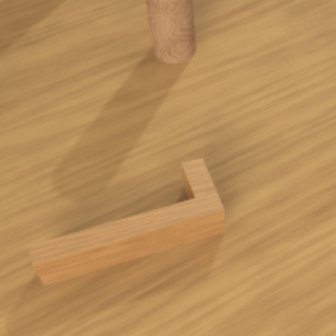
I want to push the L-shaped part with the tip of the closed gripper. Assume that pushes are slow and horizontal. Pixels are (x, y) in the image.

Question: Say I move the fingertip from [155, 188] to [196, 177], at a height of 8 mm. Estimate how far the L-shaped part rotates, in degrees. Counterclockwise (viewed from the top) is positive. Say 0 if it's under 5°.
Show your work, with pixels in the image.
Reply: In the image, it goes mostly right.
The center of mass is at [146, 228]. Projected to the push's height, it's at [147, 232].
The push's line passes above the center of mass.
Pushing right, above the center of mass, turns it clockwise.
Answer: -12
